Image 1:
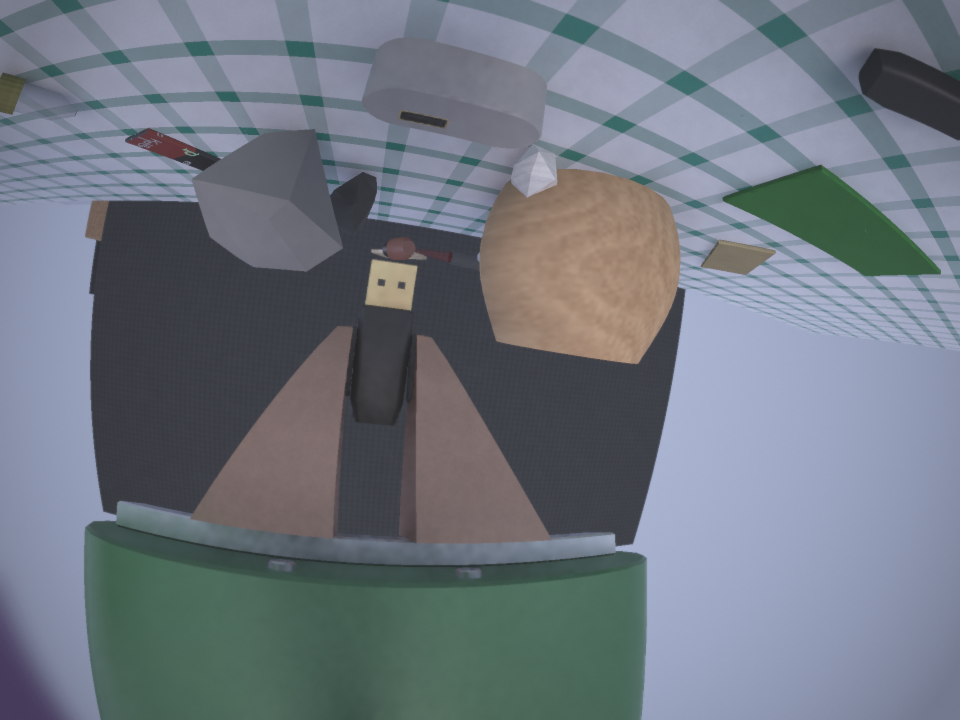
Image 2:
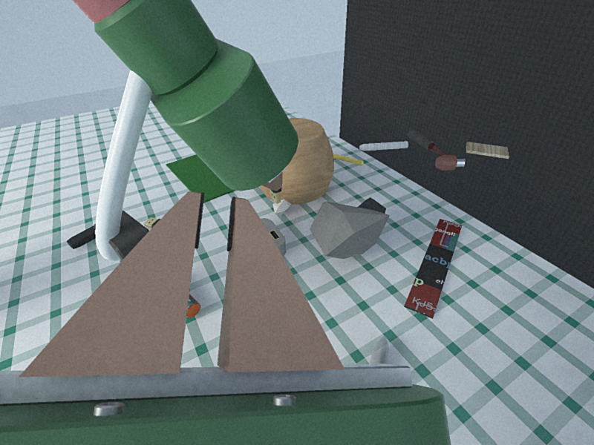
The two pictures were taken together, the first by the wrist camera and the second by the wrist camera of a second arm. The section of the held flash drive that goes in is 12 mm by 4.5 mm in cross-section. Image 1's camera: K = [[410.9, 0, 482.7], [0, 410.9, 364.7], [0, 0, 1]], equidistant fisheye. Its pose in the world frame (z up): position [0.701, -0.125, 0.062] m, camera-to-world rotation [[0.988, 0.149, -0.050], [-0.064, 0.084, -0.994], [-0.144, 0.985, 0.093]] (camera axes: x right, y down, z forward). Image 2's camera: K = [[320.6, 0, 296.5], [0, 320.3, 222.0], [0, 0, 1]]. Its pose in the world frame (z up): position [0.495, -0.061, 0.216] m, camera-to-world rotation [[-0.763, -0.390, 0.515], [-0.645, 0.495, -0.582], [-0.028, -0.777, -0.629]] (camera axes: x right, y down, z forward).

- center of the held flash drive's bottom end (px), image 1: [394, 263]
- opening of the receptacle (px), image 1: [423, 119]
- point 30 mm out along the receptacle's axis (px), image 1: [402, 222]
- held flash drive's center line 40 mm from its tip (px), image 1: [375, 412]
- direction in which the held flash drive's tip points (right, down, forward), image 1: [0.14, -0.99, -0.09]
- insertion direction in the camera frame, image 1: [0.14, -0.99, -0.09]
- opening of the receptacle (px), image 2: [274, 234]
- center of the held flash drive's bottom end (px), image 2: [275, 200]
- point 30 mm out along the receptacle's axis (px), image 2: [272, 210]
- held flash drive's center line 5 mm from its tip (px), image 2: [275, 195]
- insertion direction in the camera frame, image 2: [0.03, 0.78, 0.63]
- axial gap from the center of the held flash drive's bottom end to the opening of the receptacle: 40.2 mm
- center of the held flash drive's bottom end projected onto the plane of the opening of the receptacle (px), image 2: [278, 233]
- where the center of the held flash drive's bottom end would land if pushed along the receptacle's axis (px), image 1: [420, 126]

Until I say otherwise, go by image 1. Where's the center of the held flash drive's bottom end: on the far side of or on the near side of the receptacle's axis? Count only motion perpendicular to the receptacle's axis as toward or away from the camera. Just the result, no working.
far side

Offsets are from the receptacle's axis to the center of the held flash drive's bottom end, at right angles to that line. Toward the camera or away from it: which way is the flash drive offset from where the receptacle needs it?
Away

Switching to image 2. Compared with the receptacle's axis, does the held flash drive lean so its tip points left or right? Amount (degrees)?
0.0°
